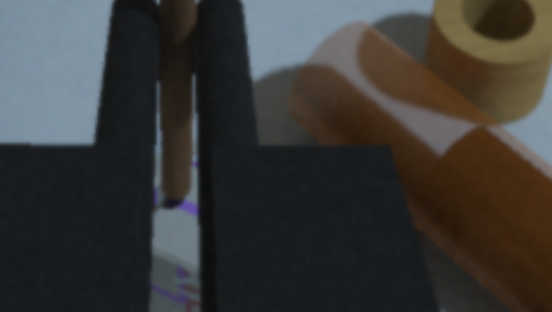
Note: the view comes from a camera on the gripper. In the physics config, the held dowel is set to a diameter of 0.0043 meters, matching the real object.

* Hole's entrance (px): [169, 195]
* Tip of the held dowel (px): [176, 186]
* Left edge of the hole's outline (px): [152, 196]
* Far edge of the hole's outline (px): [168, 181]
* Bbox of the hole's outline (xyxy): [152, 181, 185, 209]
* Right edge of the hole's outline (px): [185, 194]
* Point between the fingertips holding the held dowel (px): [177, 34]
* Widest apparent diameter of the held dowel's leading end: 31 px
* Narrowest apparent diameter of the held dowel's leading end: 27 px
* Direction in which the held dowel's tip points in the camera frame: [-0.01, 0.70, 0.71]
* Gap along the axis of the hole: 6.1 mm
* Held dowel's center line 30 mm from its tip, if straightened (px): [169, 45]
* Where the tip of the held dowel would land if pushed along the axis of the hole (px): [177, 211]
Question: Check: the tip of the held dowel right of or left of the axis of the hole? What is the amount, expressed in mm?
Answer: Right, 1.0 mm
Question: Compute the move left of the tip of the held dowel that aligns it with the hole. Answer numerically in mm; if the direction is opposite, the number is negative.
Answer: +1.0
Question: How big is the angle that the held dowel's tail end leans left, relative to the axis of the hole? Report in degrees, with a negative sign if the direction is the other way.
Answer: -2
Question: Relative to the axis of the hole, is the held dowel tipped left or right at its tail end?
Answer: Right
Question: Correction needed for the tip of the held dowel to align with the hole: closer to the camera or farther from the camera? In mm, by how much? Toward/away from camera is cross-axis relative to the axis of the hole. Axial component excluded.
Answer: Farther, 2.7 mm
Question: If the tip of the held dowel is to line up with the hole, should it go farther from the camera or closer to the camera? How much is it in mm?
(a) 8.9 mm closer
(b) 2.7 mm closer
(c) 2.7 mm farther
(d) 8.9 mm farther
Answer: c
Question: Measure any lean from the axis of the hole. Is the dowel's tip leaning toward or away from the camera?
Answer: It's leaning away from the camera.
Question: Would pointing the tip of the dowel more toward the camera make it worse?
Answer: No
